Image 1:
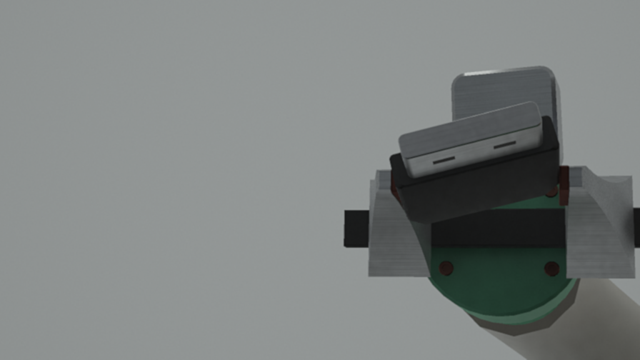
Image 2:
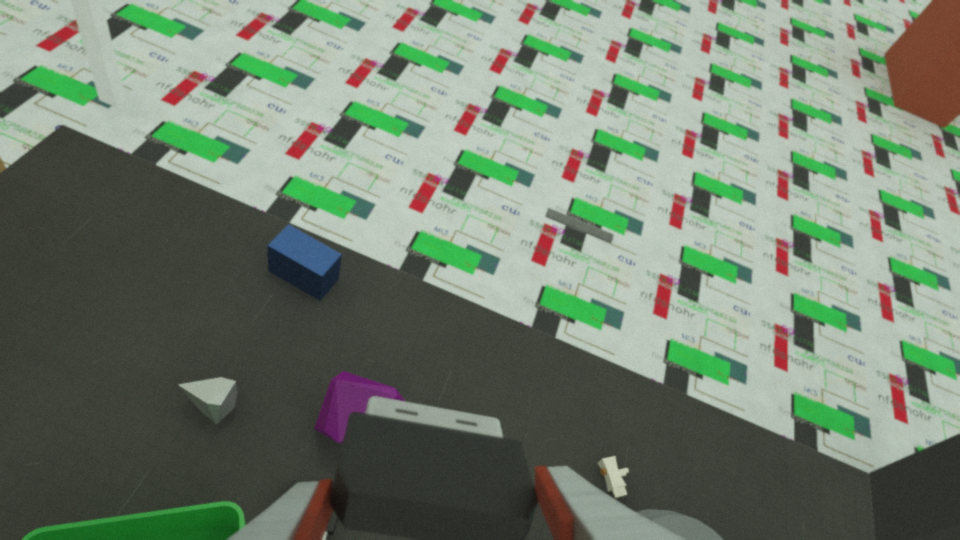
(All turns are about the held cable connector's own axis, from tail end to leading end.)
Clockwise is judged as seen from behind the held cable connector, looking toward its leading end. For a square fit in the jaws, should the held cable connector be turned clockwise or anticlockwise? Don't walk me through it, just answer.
Anticlockwise

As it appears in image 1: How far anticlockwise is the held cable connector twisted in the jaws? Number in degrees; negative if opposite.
15

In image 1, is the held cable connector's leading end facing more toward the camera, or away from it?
Toward

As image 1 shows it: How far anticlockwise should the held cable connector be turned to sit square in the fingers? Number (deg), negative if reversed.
-15
